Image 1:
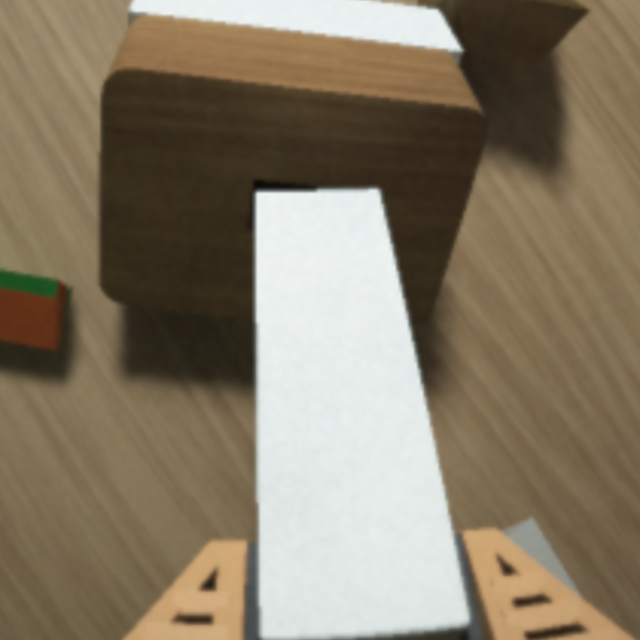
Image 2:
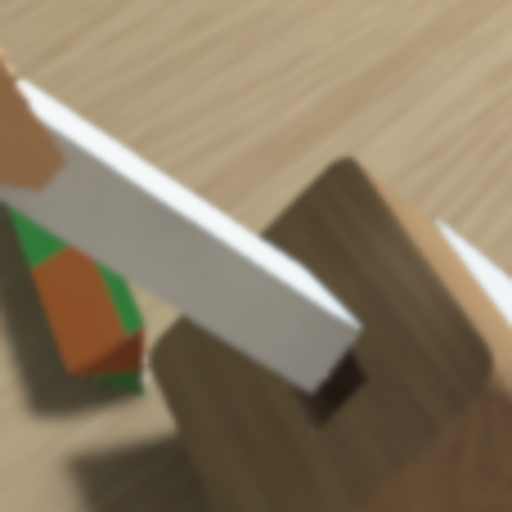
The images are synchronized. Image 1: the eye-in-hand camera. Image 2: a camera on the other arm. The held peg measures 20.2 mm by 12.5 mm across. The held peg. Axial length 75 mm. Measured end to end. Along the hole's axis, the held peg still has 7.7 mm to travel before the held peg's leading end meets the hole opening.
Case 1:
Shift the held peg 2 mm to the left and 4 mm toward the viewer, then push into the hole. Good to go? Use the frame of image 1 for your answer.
Not yet. That move goes the wrong way. Tilt the held peg's tail end 2° toward the viewer, pivoting on its tip. Turn it 8° clockwise, as seen from its tail end. Move the held peg 2 mm to the left and 4 mm away from the viewer. Then push it straight in.
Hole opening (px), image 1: (306, 214)
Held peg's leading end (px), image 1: (316, 219)
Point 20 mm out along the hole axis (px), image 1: (311, 286)
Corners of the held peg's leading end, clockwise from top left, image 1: (256, 191), (378, 188), (373, 245), (258, 248)
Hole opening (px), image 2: (318, 370)
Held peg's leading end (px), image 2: (309, 331)
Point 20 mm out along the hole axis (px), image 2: (236, 312)
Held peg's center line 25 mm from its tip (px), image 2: (200, 261)
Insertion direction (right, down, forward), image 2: [0.66, 0.54, 0.53]
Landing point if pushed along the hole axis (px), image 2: (340, 353)
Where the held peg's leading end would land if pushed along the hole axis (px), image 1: (314, 194)
